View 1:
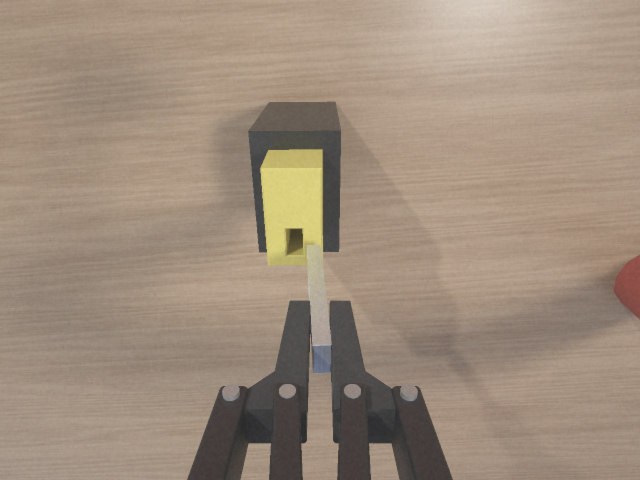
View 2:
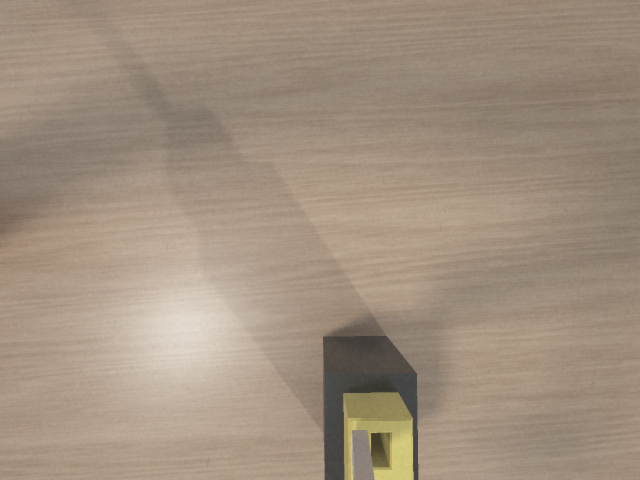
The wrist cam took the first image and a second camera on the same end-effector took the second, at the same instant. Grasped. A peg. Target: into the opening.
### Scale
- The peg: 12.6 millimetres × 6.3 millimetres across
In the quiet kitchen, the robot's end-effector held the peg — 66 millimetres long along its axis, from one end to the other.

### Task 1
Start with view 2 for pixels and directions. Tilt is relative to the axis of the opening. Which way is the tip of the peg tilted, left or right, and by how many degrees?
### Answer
Right, 3 degrees
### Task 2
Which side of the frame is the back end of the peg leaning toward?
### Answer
Left
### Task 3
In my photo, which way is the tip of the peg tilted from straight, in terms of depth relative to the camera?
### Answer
Away from the camera
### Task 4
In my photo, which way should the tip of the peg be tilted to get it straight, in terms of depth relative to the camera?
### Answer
Toward the camera
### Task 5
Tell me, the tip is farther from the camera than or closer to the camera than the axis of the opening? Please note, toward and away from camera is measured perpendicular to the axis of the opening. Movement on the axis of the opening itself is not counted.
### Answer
Closer
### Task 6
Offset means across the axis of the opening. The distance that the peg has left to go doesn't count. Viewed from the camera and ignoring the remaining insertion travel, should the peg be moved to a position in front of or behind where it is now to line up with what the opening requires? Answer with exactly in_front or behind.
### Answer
behind
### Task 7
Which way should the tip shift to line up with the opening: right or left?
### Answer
Right
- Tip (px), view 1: (313, 256)
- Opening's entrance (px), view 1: (294, 242)
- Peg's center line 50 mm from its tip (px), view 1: (319, 326)
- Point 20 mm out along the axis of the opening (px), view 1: (291, 264)
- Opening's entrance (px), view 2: (380, 450)
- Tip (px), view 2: (359, 445)
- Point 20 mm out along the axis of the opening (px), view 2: (389, 477)
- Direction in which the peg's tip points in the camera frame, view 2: [0.05, 0.05, 1.00]
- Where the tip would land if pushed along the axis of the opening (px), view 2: (358, 440)
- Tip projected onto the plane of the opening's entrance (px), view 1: (313, 251)
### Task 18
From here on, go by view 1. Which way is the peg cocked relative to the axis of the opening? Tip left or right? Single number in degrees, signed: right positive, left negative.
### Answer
-3
